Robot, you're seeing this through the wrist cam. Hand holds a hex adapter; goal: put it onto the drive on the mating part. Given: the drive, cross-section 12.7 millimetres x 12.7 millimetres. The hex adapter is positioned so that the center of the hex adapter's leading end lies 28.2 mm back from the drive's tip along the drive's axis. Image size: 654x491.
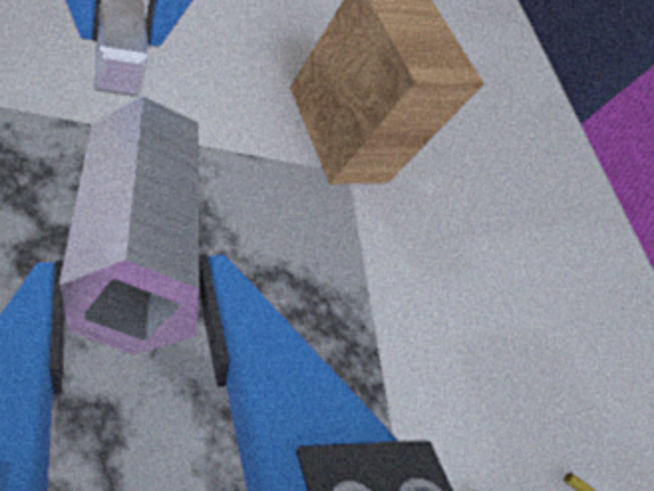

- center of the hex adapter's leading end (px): (145, 145)
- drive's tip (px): (120, 76)
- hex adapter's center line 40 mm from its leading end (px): (132, 282)
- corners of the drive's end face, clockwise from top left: (103, 54), (144, 61), (136, 97), (97, 91)
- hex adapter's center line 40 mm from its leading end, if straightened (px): (153, 273)
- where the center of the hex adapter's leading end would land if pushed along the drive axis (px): (142, 84)
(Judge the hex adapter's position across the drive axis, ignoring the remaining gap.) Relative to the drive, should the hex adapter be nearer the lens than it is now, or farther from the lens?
Nearer
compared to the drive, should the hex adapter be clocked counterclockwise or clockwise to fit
counterclockwise
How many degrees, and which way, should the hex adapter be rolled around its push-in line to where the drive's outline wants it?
17° counterclockwise.
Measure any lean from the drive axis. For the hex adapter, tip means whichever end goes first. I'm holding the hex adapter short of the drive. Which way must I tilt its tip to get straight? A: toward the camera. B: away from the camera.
B
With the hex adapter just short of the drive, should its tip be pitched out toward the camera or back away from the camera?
Back away from the camera
